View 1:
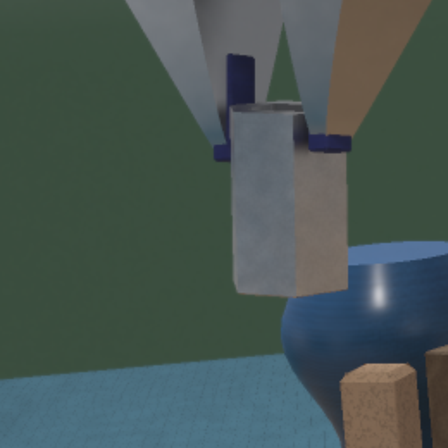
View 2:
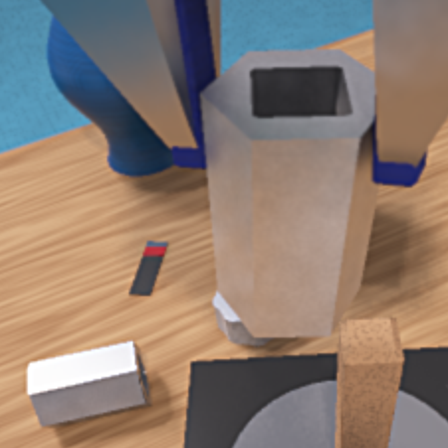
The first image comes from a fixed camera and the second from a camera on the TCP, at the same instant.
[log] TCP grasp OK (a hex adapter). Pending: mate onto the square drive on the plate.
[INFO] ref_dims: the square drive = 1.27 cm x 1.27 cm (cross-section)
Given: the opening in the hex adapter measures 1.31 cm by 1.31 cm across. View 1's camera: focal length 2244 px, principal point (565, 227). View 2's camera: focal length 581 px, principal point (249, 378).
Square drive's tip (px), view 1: (377, 368)
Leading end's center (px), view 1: (290, 286)
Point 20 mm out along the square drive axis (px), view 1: (369, 275)
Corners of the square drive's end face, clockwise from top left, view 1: (344, 373), (365, 363), (409, 362), (389, 373)
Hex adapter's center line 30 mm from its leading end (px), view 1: (287, 146)
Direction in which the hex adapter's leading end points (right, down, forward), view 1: [0.00, 0.99, 0.16]
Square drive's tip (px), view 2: (371, 335)
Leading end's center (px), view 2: (288, 291)
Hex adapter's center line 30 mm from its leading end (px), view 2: (296, 146)
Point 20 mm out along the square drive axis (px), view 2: (378, 266)
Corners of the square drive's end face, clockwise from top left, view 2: (344, 318), (392, 315), (399, 352), (348, 355)
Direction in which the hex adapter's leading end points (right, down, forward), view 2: [0.02, 0.59, 0.81]
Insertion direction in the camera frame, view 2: [0.10, 0.59, 0.80]
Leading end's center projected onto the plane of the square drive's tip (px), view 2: (292, 352)
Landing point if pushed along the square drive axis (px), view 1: (298, 372)

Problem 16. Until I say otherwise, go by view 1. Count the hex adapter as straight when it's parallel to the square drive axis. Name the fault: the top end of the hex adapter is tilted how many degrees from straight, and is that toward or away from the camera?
3 degrees toward the camera

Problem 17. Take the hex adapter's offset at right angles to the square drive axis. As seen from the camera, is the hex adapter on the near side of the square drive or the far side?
far

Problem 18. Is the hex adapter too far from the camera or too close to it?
Too far from the camera, by 4.3 mm.

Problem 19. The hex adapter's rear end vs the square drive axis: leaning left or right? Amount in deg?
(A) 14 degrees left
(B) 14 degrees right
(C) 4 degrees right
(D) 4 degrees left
C

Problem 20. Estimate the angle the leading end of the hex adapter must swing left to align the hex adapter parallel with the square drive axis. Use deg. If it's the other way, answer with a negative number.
-4

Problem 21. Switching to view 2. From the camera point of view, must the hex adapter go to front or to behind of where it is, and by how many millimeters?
To behind, 5.1 mm

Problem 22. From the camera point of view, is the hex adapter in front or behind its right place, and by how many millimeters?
In front, 5.1 mm
